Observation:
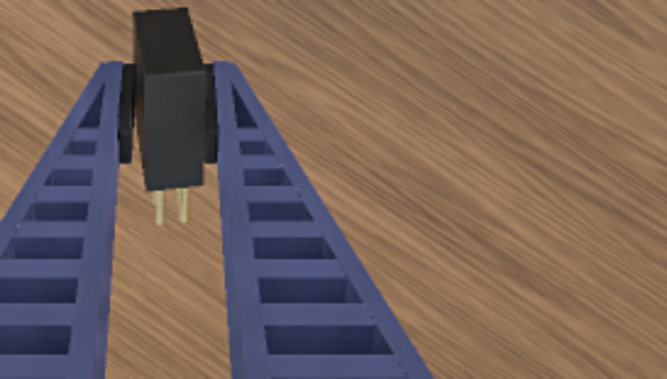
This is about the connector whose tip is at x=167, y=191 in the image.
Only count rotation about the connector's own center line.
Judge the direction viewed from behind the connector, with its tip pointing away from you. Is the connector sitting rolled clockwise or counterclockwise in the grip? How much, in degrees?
counterclockwise, 8°
